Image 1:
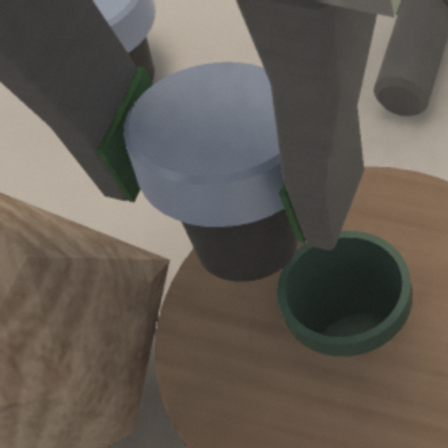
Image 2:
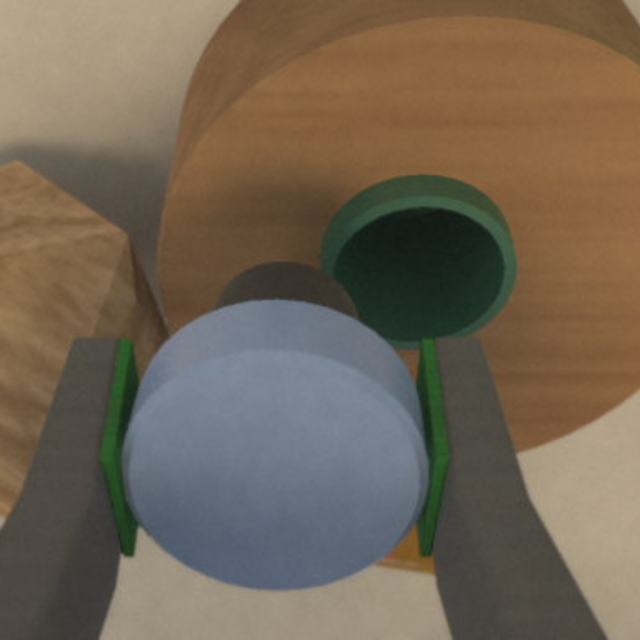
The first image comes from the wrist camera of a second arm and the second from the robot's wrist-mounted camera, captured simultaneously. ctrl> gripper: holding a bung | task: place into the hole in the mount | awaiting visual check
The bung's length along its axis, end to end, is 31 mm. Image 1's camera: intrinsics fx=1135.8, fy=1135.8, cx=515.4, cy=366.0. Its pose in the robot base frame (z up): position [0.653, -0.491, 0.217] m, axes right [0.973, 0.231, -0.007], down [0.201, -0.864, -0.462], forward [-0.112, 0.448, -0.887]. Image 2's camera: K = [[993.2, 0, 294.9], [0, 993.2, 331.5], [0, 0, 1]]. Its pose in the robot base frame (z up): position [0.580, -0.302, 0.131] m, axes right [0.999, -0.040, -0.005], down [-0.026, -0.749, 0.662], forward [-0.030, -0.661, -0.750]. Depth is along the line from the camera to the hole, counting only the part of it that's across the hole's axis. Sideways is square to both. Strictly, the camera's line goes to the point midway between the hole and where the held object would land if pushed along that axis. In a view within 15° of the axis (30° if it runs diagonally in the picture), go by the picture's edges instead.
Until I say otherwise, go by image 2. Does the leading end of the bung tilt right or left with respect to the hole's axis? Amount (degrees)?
0 degrees
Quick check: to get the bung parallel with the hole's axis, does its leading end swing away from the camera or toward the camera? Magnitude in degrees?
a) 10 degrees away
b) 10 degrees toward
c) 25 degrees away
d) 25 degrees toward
b
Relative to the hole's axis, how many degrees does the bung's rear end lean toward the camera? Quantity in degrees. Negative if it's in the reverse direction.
+10
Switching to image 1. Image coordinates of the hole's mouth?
(343, 285)
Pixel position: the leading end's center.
(247, 244)
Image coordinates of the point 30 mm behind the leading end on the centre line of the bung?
(218, 122)
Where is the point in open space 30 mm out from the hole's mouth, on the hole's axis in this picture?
(319, 195)
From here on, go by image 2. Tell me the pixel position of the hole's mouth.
(418, 278)
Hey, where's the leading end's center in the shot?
(284, 327)
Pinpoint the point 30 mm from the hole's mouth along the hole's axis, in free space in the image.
(441, 445)
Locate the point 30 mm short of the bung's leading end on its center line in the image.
(274, 477)
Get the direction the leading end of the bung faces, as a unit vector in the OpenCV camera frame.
[0.02, -0.52, 0.86]
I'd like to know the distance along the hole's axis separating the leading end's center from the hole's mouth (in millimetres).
9 mm
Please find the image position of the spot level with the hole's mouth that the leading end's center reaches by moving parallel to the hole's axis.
(285, 283)
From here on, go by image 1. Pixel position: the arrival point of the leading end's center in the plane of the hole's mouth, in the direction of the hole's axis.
(257, 269)
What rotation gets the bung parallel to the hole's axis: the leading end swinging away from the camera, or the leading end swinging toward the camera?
Away
